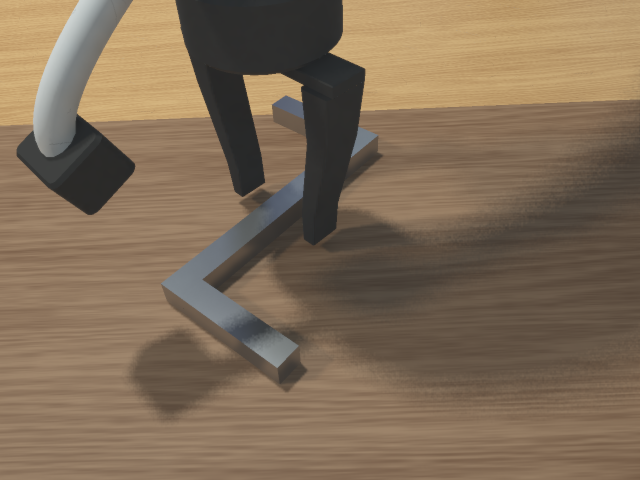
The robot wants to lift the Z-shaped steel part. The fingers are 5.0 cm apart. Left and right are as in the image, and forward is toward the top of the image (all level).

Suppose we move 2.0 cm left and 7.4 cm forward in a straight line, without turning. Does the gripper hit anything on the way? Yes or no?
Yes
